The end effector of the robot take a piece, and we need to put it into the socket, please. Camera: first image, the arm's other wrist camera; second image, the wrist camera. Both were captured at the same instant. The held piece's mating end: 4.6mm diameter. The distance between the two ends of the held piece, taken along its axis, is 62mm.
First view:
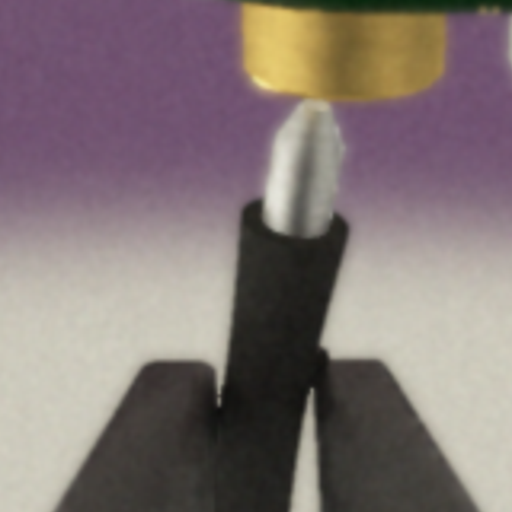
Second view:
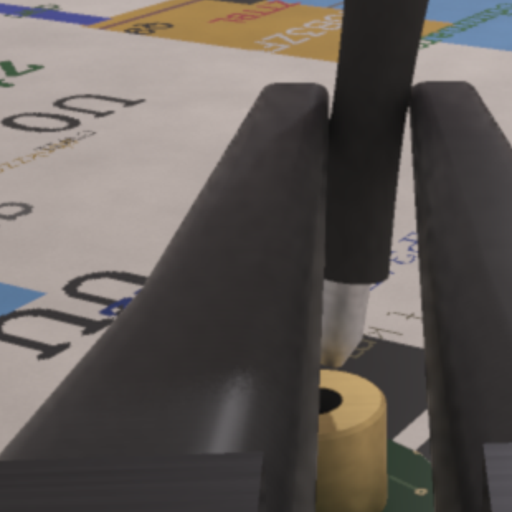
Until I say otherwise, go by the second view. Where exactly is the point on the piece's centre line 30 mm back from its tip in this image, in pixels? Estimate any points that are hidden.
[383, 17]
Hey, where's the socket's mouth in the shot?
[311, 400]
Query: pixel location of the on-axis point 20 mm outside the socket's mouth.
[305, 176]
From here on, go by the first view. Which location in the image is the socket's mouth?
[344, 71]
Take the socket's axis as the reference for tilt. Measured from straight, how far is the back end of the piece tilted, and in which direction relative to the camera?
4°, away from the camera
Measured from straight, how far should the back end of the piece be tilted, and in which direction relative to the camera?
4°, toward the camera
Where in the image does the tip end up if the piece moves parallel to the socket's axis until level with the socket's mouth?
[316, 63]
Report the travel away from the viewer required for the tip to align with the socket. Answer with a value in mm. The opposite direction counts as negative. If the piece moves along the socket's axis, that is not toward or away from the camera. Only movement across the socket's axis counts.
-1.6
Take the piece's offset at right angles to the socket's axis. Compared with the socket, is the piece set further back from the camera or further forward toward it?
Further back
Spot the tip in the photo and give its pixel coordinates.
[316, 104]
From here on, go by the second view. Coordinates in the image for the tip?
[331, 362]
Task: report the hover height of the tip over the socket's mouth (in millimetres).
2.7 mm
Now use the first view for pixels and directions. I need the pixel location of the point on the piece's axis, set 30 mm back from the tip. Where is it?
[249, 484]
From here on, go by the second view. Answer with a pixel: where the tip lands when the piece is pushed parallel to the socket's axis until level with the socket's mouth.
[332, 391]
